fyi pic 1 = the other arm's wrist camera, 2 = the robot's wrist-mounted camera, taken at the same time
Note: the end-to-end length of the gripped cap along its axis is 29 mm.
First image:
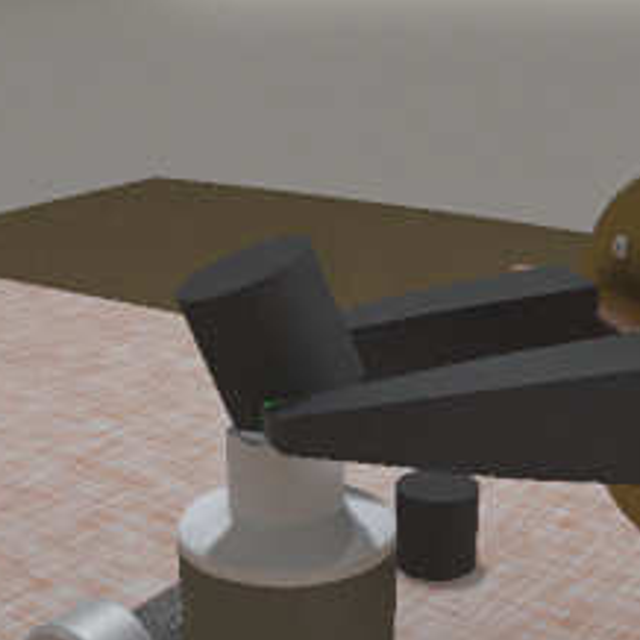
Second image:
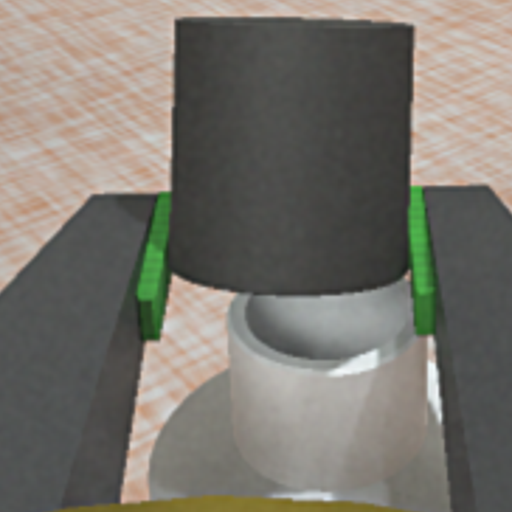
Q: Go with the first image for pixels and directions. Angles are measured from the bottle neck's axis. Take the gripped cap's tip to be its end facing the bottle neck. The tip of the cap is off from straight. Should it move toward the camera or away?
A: toward
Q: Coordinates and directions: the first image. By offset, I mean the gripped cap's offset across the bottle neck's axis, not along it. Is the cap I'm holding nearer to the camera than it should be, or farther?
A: It's nearer than it should be.
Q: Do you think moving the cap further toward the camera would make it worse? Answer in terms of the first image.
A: Yes
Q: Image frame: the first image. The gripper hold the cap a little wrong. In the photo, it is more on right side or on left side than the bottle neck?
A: Right side
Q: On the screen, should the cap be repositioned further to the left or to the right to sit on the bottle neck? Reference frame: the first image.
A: It should be repositioned further to the left.
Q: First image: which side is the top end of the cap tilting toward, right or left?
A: left
